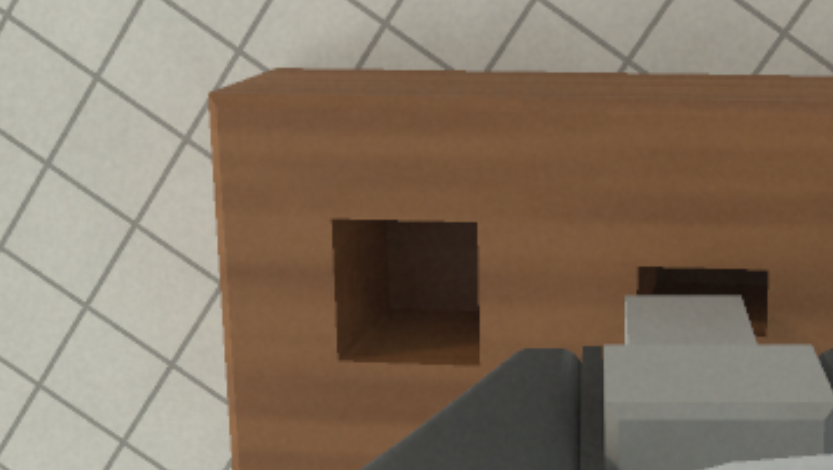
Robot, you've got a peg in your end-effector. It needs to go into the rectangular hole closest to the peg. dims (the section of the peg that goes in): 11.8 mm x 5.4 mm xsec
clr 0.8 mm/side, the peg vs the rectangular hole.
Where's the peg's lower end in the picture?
(682, 321)
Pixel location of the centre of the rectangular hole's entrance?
(702, 301)
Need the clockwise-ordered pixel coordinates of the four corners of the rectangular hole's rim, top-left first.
(637, 266), (768, 270), (766, 337), (636, 333)
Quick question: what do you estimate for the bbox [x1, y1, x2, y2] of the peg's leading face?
[624, 295, 740, 346]
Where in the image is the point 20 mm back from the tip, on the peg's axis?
(693, 377)
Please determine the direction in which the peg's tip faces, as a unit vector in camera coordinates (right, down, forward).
[0.00, -0.30, 0.95]
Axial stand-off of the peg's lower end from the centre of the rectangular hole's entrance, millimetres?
Can't tell exactly when looking along the axis: about 0 to 6 mm. A side view would help.
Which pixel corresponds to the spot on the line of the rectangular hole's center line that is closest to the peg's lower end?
(700, 306)
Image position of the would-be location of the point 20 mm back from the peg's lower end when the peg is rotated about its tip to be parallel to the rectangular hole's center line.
(666, 375)
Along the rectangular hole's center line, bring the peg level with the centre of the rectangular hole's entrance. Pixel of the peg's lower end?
(683, 316)
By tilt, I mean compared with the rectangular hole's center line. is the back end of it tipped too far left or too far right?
right
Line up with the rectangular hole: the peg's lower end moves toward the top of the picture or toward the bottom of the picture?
up
